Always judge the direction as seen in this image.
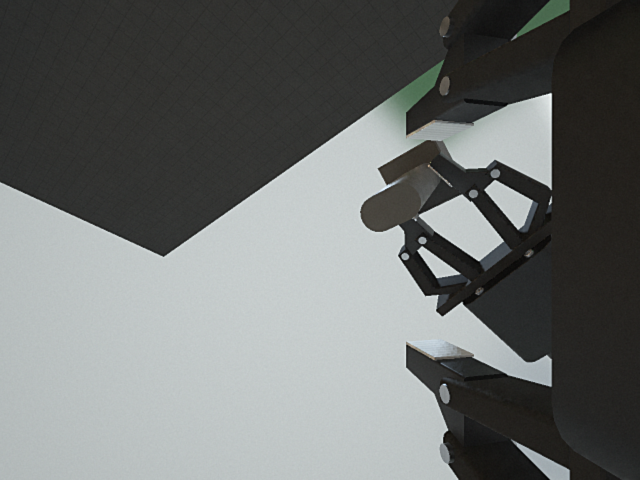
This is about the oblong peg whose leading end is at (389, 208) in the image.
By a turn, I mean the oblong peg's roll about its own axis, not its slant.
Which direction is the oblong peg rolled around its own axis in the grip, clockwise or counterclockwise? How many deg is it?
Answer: Clockwise, 18°
